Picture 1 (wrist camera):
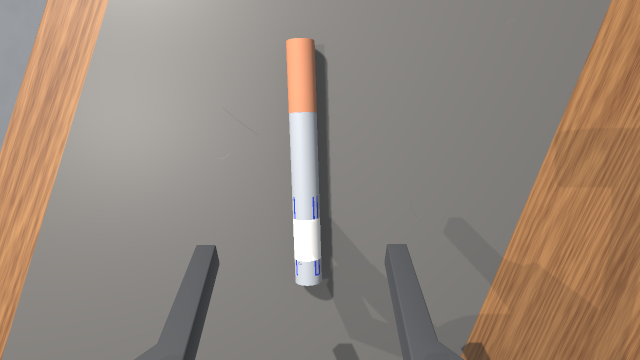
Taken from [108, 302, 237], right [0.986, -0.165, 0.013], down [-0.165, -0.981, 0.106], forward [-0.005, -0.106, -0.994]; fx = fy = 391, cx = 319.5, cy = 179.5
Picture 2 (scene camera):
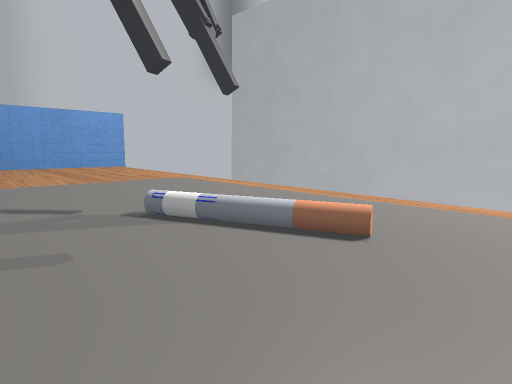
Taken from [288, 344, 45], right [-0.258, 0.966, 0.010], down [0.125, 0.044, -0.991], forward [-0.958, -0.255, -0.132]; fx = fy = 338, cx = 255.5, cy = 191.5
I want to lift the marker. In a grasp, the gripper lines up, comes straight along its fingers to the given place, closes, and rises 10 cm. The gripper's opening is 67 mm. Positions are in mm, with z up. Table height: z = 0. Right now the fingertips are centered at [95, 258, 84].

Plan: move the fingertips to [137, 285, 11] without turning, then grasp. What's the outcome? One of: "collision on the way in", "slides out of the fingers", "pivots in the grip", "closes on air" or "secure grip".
collision on the way in
